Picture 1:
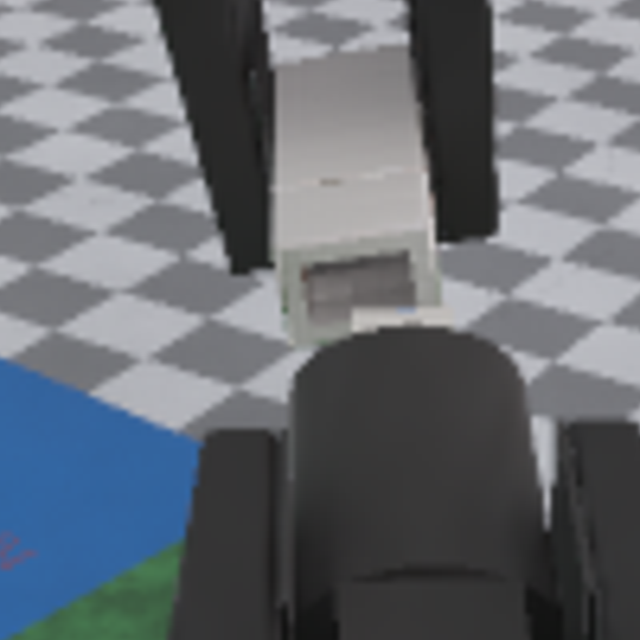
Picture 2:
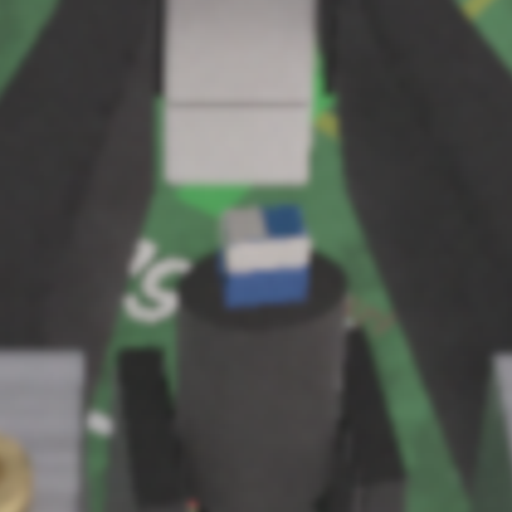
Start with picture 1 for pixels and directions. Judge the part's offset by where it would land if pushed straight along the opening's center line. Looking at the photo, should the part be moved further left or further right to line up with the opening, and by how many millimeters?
Further left, 2.9 mm

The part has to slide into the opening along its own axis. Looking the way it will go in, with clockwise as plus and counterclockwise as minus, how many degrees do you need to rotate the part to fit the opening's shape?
-7°

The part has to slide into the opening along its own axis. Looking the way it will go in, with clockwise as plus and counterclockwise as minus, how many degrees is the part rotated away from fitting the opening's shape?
+7°

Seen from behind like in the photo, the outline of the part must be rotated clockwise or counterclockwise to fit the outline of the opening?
counterclockwise

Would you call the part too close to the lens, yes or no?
Yes
